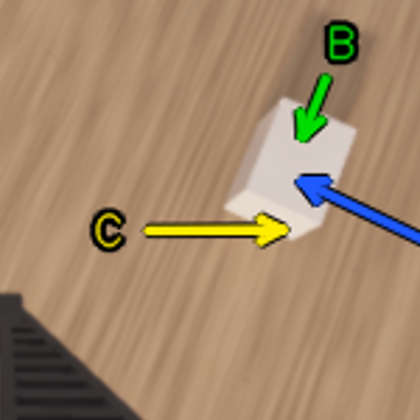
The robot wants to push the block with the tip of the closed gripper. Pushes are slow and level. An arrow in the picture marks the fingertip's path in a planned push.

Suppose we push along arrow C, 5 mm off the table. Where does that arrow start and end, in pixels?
From (148, 230) to (282, 229)

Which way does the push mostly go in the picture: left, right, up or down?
right

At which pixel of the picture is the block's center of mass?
(287, 170)

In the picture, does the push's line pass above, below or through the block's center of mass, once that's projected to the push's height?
Below it

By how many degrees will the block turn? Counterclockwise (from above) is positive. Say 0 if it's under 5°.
17
